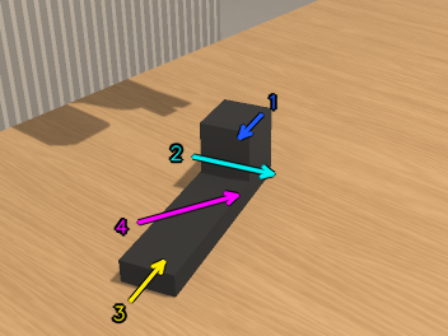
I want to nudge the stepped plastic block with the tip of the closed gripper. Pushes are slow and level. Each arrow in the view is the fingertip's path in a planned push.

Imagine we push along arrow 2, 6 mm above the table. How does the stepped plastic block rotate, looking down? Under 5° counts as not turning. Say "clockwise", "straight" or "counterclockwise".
clockwise
